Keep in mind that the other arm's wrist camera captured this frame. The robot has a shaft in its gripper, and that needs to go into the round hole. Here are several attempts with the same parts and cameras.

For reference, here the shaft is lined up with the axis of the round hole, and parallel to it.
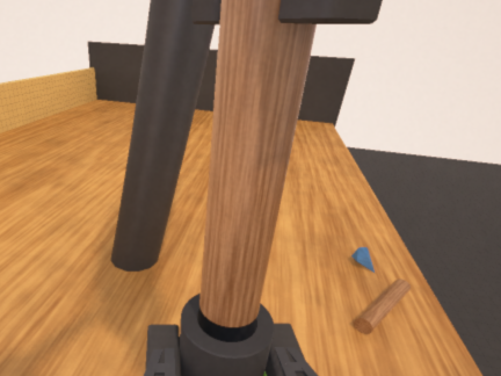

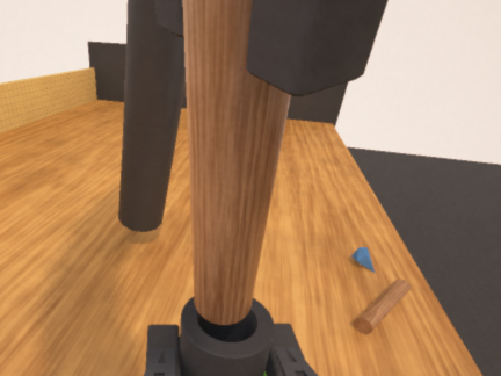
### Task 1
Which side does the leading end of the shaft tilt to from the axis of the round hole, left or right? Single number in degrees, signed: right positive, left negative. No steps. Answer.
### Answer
1

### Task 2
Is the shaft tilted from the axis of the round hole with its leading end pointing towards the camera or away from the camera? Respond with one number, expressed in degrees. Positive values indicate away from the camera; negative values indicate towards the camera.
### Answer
15

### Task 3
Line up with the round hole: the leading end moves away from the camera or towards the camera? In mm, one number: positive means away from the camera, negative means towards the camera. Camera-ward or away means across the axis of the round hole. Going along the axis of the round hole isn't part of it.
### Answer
-2.8

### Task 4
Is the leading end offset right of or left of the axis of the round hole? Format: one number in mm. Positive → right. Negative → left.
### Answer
-2.0

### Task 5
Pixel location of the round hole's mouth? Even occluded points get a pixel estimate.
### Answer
[226, 318]

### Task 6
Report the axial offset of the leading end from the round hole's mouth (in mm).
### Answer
4.7

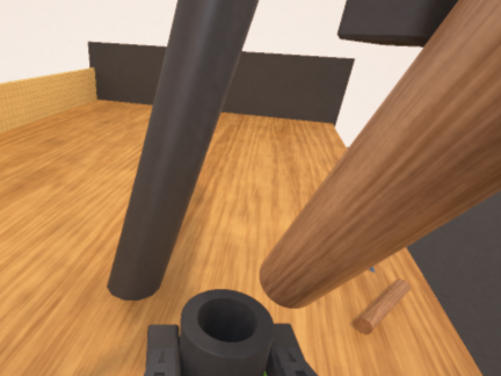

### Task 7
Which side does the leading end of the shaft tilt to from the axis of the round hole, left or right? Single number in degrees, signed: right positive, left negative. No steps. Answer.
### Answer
-11

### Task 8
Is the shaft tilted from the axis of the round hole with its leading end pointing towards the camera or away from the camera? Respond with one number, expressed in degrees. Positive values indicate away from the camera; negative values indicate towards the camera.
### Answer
32

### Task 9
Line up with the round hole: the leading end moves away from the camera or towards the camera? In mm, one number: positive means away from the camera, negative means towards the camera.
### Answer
-6.2

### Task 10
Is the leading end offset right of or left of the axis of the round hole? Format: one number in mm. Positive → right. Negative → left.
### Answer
14.8

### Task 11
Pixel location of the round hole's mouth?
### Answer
[226, 318]

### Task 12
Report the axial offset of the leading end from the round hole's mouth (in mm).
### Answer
14.6

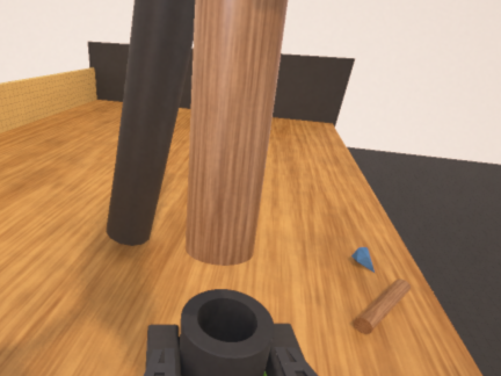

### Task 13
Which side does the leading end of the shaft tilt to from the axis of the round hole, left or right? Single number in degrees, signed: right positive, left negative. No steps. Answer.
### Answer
1

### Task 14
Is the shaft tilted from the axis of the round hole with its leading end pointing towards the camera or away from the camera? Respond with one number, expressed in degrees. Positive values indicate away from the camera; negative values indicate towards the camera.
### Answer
-8

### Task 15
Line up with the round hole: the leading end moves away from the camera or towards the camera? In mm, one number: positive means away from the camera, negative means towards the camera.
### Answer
3.3

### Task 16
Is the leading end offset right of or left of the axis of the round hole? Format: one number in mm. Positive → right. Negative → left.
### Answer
-4.3

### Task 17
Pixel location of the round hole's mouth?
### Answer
[226, 318]

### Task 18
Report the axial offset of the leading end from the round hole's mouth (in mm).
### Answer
26.3

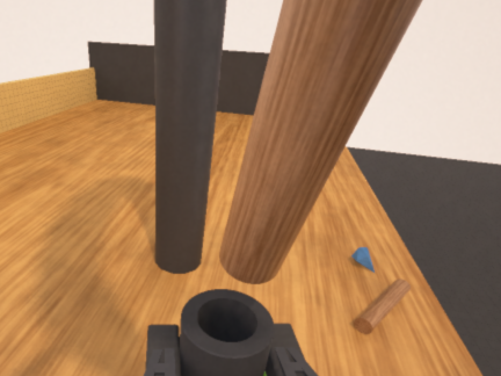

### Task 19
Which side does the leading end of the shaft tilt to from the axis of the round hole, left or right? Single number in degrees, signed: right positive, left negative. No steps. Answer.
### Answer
-7

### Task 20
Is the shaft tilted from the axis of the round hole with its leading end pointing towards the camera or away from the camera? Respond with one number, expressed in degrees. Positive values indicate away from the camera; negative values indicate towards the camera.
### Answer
18

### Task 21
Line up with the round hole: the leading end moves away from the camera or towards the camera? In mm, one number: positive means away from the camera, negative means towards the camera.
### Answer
-4.9

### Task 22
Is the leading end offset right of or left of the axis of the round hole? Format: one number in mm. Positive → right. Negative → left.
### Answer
3.7

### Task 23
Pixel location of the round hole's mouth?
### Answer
[226, 318]

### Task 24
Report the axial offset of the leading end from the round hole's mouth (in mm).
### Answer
19.5

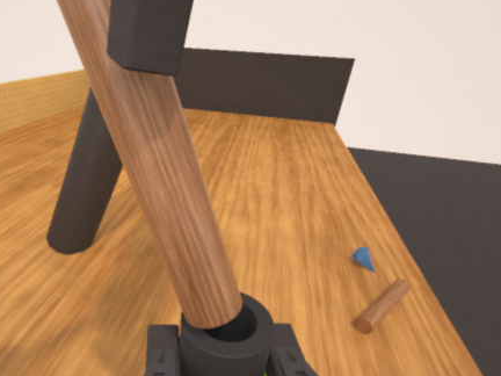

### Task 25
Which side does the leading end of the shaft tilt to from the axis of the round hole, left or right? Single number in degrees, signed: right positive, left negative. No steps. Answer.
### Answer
21

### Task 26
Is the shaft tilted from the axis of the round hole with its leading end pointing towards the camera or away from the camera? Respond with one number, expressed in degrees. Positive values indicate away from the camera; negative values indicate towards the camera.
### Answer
-4

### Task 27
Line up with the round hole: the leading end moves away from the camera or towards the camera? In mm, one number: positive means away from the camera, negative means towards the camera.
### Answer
2.2

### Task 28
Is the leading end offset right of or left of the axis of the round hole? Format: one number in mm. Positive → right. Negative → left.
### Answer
-4.3

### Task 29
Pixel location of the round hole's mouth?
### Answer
[226, 318]

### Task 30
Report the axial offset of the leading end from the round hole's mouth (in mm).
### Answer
5.6

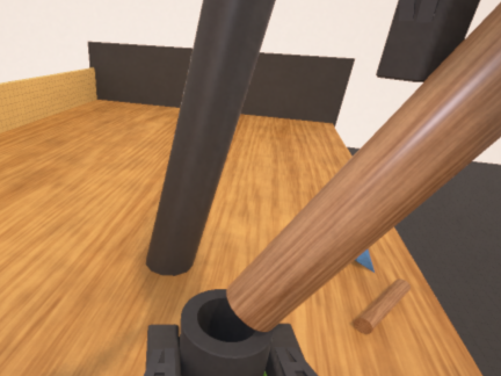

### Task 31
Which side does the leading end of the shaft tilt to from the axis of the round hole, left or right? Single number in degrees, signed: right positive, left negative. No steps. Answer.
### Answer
-30

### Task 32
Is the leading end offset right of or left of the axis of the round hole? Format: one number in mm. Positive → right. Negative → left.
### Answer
6.1

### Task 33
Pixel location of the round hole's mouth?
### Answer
[226, 318]

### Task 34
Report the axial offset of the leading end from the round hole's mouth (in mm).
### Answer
5.2

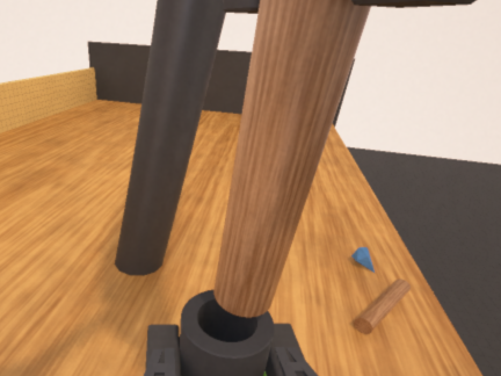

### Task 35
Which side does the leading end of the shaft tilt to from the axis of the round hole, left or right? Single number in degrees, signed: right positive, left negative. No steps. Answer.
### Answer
-3

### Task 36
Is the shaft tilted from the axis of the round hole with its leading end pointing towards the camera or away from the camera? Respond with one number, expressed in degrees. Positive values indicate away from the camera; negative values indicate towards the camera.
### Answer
7

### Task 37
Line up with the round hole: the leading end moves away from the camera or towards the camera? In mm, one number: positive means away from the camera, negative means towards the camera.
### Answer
-3.2

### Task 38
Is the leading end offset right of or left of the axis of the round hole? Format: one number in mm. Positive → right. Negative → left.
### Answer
3.4

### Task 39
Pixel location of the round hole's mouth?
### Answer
[226, 318]

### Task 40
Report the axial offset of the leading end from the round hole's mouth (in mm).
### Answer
7.8
